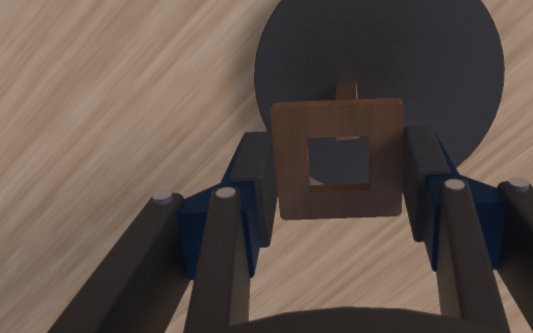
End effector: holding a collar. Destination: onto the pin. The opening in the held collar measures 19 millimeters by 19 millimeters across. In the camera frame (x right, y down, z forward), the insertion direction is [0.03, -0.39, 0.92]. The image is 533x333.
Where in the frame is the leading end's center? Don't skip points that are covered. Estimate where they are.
(338, 158)

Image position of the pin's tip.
(346, 128)

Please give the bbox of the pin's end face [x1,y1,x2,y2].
[333, 116, 359, 140]

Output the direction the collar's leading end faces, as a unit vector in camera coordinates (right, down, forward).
[-0.01, -0.46, 0.89]

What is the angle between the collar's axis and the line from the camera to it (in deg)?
27 degrees

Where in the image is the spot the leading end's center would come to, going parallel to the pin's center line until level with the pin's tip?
(339, 144)

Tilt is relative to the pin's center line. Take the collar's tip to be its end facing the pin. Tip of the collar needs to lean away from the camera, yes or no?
Yes

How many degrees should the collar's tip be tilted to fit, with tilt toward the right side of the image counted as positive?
2°

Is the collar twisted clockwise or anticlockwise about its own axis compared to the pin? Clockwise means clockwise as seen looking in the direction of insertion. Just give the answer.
Clockwise

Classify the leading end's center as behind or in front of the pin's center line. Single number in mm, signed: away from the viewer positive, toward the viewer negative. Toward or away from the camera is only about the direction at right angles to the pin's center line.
5.6

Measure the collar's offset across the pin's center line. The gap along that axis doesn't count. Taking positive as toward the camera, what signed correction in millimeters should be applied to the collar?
+5.6 mm

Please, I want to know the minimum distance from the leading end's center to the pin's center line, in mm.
6.0 mm
